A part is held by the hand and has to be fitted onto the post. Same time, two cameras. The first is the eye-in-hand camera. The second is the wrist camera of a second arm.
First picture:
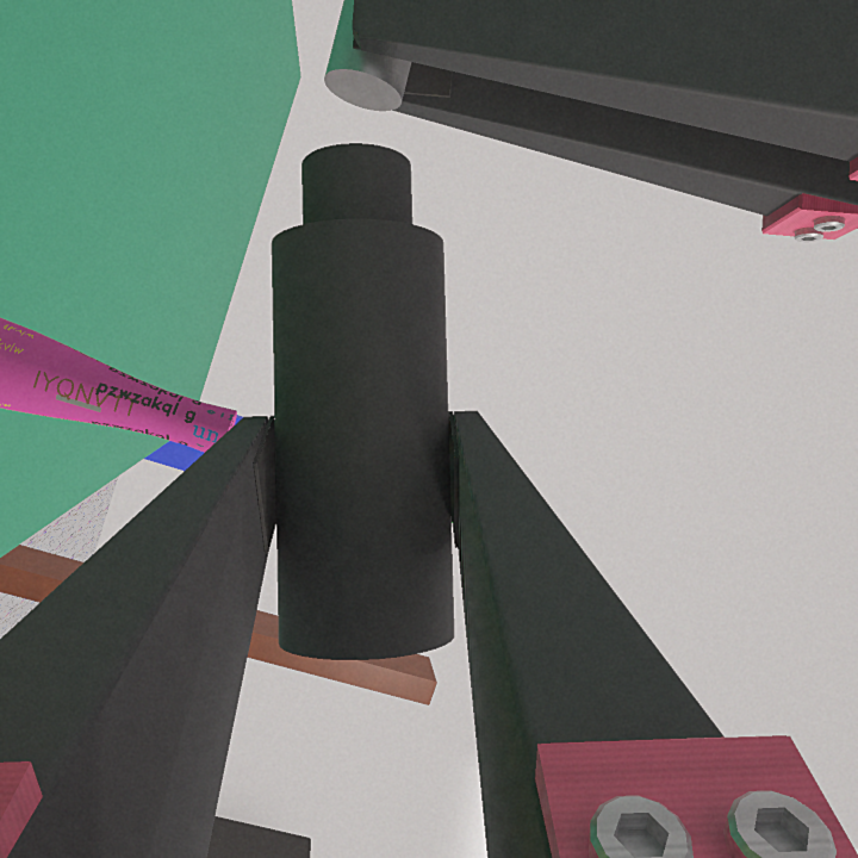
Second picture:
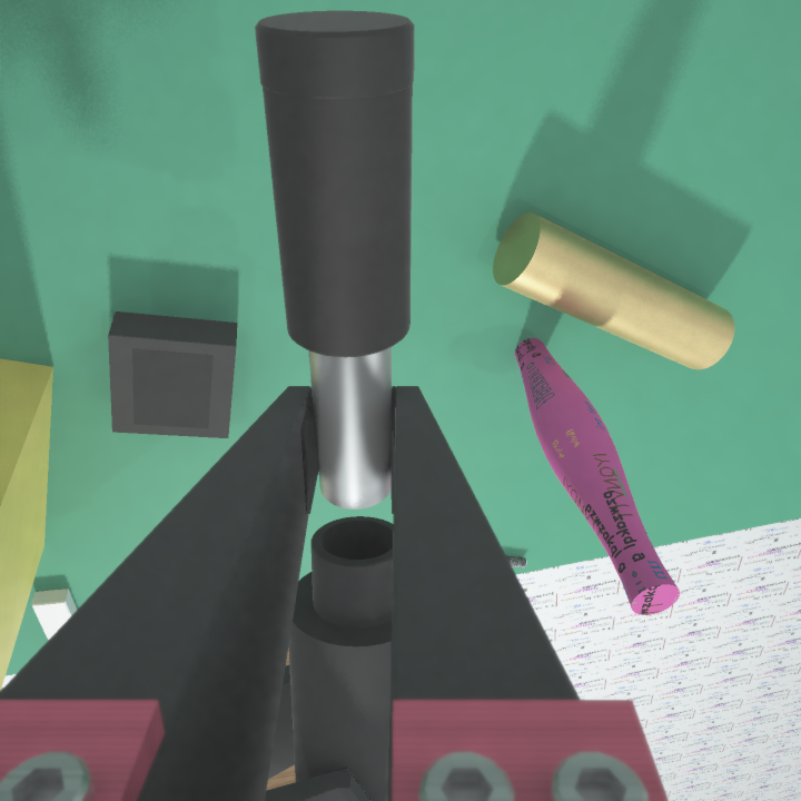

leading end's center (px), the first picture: (356, 164)
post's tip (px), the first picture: (363, 91)
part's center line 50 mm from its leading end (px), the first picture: (362, 435)
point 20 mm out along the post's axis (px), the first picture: (337, 194)
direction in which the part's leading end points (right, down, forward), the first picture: [-0.03, -1.00, 0.04]
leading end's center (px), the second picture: (358, 539)
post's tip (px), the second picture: (356, 484)
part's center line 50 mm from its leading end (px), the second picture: (360, 724)
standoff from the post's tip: 13.7 mm
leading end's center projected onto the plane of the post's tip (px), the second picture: (356, 491)
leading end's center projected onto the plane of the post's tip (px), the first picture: (374, 94)
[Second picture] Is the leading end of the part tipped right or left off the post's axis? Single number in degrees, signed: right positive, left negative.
1.8
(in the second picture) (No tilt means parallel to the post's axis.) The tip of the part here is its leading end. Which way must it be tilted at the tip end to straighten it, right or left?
left
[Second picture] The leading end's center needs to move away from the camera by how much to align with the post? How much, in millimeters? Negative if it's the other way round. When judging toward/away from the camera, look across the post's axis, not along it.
2.1
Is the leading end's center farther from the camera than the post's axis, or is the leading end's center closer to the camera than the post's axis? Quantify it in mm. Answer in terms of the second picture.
closer, 2.1 mm
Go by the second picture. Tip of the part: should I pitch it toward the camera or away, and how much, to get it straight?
Toward, 15.1°
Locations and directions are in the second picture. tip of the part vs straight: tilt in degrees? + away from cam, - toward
+15.1°
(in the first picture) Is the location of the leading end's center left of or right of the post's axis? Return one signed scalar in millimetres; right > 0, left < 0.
2.1
